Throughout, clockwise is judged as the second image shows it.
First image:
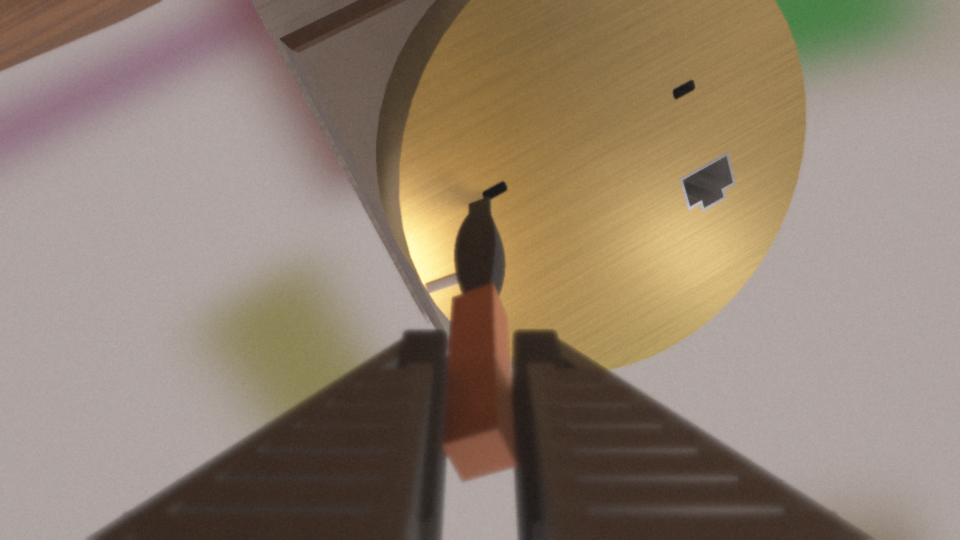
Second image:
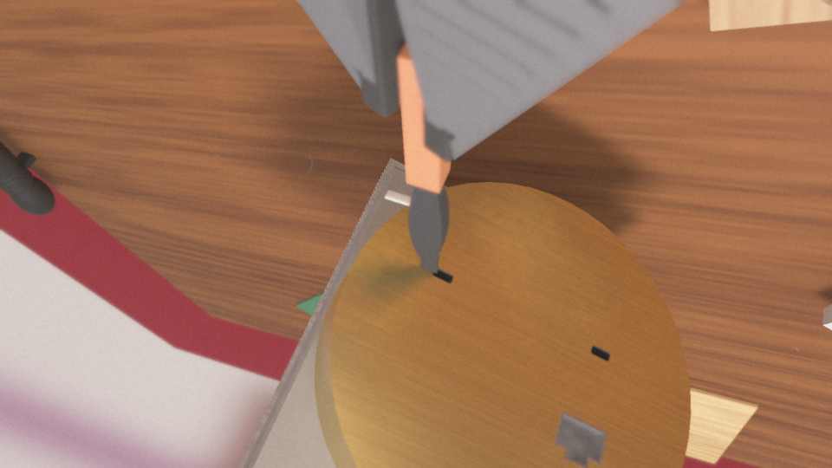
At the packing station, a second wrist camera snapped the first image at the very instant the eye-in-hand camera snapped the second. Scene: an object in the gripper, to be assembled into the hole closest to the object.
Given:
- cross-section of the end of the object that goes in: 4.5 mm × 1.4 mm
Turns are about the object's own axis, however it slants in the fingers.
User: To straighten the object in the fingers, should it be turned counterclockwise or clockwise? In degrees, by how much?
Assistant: clockwise, 21.4 deg
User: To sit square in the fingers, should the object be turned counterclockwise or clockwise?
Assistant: clockwise
